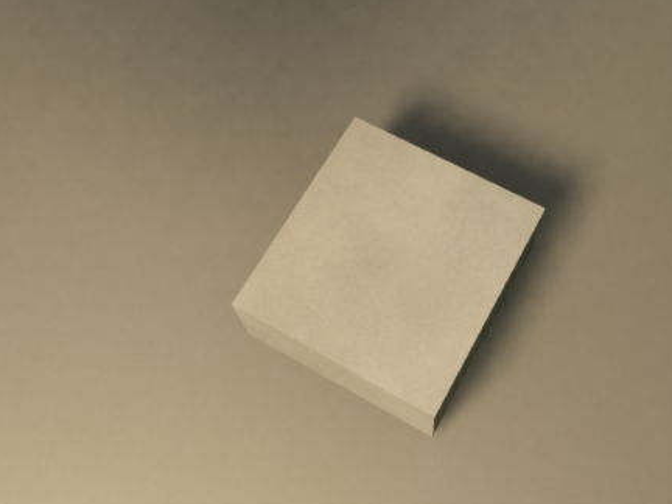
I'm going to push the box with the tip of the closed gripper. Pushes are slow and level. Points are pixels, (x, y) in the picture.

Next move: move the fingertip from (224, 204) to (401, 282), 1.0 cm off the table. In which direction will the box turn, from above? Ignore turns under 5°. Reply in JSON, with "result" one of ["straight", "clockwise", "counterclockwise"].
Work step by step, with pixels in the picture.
In the picture, it goes mostly right.
The center of mass is at (392, 273). Projected to the push's height, it's at (393, 277).
The push's line passes through the center of mass.
Pushing right, through the center of mass, slides it with almost no turn.
Answer: {"result": "straight"}
